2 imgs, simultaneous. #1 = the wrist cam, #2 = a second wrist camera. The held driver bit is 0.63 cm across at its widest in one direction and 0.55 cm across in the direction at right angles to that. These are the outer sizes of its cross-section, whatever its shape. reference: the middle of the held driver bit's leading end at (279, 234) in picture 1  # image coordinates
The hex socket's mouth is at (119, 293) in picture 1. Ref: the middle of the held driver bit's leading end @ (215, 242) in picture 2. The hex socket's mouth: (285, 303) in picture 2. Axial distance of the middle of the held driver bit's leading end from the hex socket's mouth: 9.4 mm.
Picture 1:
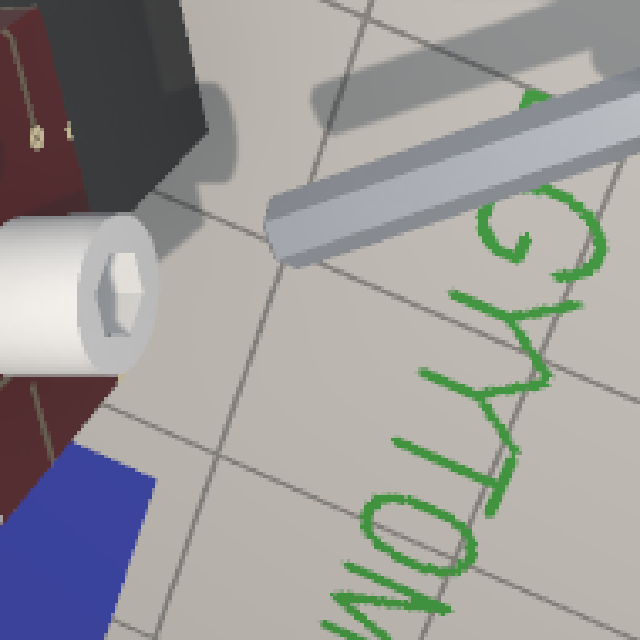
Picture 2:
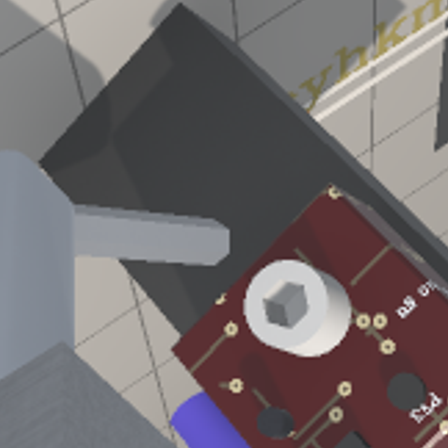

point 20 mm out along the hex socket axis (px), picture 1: (363, 290)
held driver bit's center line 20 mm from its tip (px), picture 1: (501, 158)
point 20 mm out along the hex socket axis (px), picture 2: (220, 277)
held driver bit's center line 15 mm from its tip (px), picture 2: (138, 235)
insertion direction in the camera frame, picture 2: [0.56, 0.24, 0.79]
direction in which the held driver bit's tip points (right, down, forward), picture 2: [0.76, 0.10, 0.65]
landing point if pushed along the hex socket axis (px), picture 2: (245, 255)
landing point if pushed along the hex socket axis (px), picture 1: (174, 237)

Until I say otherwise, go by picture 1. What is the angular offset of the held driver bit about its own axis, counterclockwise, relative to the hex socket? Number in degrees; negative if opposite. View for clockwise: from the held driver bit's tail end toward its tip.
-15.5

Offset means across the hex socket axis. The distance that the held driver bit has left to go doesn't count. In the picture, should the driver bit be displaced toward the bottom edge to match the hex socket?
Yes

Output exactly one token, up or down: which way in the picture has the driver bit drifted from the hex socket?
up

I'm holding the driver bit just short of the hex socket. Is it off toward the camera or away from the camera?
It's off away from the camera.

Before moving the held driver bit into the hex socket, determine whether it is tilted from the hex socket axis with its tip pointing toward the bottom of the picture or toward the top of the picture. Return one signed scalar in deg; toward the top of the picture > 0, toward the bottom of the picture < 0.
-16.1

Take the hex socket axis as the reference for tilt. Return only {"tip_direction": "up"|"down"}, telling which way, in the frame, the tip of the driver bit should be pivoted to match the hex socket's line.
{"tip_direction": "up"}

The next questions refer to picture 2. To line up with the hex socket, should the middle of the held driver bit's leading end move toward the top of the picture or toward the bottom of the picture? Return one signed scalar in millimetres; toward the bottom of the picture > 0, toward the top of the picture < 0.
4.0

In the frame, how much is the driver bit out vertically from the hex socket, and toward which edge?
4.0 mm, toward the top edge
